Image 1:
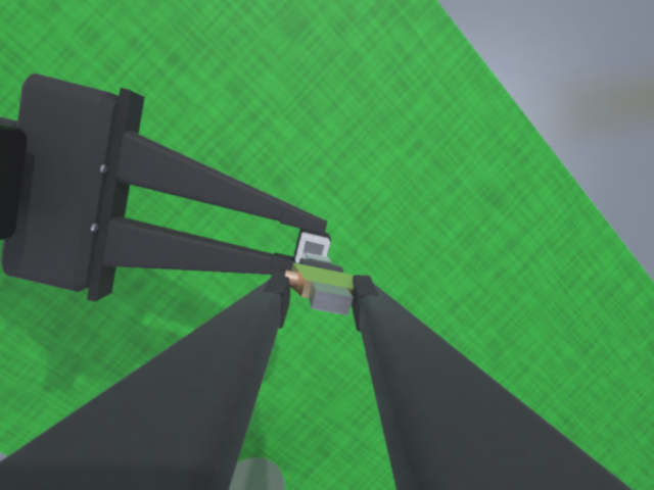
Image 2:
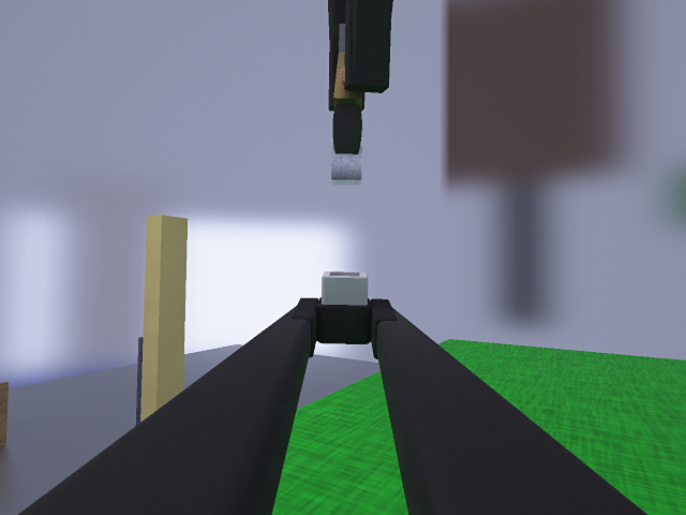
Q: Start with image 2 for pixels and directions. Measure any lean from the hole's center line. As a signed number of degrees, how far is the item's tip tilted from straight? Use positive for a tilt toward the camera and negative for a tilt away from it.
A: +5°
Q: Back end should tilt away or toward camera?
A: toward
